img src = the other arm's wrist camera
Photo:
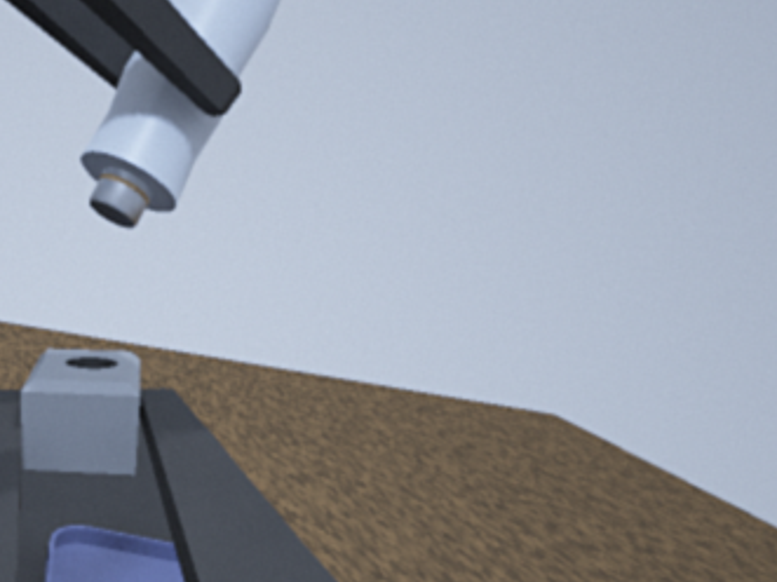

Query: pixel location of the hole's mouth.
[91, 362]

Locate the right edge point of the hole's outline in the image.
[117, 363]

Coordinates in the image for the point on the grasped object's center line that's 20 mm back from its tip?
[166, 108]

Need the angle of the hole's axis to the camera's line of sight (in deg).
77

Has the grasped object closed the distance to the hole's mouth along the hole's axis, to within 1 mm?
no

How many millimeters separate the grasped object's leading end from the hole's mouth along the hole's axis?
26.2 mm

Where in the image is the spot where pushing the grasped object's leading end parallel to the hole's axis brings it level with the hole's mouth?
[105, 364]

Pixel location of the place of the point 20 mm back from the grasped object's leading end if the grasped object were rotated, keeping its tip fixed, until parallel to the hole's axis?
[116, 84]

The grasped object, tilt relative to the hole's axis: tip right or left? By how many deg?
26 degrees left

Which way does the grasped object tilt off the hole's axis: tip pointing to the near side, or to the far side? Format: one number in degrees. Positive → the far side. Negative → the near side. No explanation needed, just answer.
-20

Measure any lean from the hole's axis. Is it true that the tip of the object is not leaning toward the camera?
No
